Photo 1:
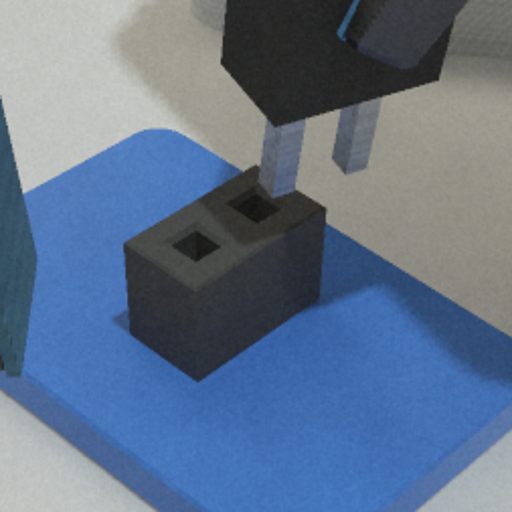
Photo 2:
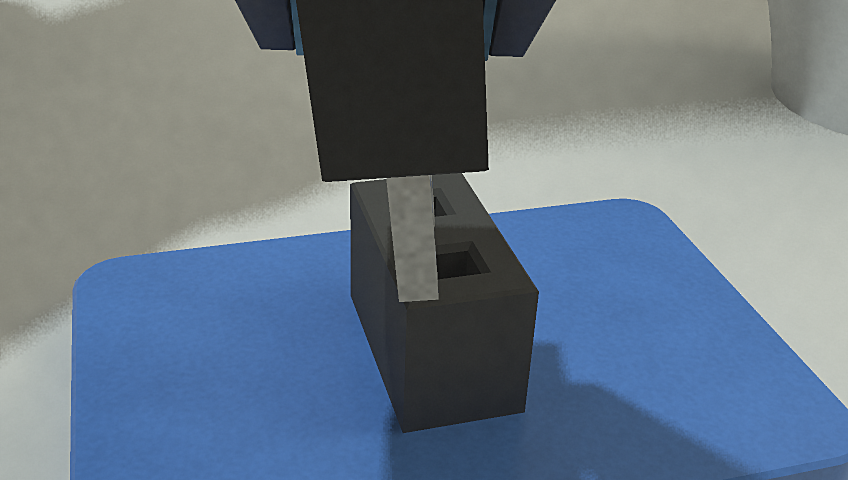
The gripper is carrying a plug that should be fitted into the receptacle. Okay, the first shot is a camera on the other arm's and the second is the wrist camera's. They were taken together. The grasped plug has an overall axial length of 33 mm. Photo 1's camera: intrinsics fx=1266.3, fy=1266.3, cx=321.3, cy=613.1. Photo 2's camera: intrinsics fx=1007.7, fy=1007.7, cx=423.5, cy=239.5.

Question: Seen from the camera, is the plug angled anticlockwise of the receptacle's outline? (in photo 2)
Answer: No
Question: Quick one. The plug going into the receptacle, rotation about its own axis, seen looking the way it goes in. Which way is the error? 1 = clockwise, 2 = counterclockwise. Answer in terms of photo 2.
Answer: 1
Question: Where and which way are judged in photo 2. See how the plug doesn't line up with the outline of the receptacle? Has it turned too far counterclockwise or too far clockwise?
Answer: clockwise
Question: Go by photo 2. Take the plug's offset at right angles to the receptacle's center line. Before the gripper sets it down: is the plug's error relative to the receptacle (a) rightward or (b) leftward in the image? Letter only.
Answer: b
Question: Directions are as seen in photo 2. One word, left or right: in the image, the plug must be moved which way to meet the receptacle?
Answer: right
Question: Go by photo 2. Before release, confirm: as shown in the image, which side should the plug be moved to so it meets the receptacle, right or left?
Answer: Right
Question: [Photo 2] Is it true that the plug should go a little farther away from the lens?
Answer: Yes
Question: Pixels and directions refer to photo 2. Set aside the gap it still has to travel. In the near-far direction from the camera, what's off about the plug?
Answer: It's too near the camera.
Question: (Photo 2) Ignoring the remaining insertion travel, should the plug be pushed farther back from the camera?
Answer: Yes.
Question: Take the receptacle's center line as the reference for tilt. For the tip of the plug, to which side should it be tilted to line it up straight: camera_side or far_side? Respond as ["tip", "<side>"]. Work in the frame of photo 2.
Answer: ["tip", "camera_side"]
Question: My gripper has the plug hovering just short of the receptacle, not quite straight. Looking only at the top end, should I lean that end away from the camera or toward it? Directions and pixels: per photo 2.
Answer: Away from the camera.
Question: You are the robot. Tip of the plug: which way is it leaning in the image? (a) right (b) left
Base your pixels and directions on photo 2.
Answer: a
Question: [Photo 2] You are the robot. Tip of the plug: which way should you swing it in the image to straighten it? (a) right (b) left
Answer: b
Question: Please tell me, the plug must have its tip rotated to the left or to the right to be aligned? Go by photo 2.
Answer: To the left.
